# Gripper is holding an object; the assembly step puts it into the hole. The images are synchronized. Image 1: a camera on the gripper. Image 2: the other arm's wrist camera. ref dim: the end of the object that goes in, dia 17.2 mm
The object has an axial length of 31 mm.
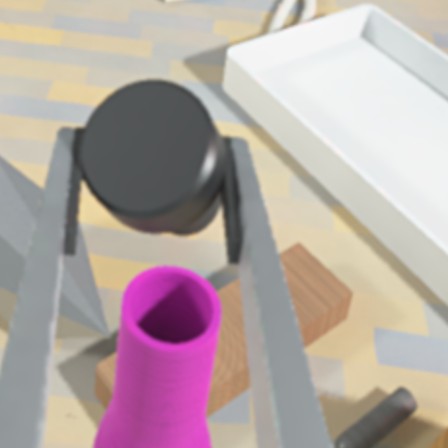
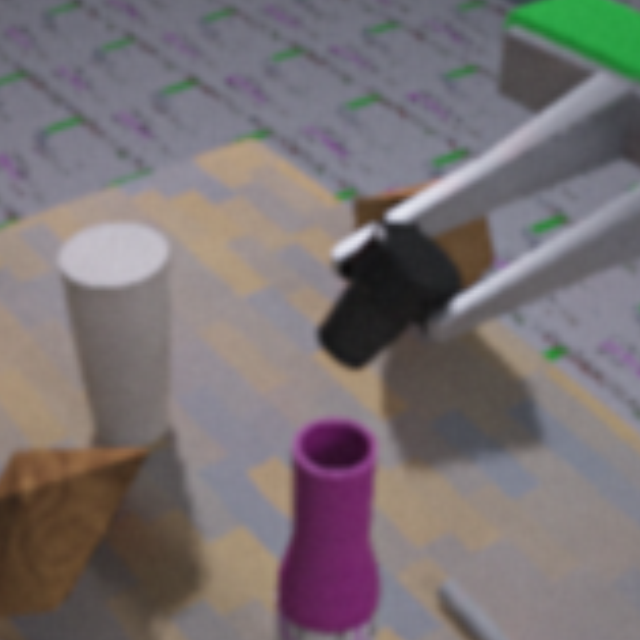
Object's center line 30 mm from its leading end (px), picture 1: [146, 145]
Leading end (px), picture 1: [185, 198]
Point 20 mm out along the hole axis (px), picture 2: [338, 384]
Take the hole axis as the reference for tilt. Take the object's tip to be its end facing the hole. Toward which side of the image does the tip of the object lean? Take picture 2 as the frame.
Left
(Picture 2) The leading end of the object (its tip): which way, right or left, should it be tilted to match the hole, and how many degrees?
Right, 33.3°
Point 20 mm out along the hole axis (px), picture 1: [180, 237]
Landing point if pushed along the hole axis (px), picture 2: [336, 445]
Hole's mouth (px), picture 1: [171, 306]
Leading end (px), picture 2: [340, 348]
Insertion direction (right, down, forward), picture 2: [-0.01, 0.65, 0.76]
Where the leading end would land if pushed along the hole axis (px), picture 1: [171, 307]
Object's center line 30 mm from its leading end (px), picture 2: [420, 256]
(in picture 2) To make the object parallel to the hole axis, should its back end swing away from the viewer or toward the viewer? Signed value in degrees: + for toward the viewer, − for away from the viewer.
+6.5
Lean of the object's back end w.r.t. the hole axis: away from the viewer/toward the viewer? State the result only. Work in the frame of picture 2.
Away
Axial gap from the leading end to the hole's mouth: 31.0 mm
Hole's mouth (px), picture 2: [335, 445]
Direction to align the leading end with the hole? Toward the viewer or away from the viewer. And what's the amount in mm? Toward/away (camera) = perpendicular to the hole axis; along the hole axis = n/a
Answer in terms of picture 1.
Away, 0.3 mm
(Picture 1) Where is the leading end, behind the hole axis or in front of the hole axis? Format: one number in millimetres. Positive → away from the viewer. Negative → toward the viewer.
-0.3
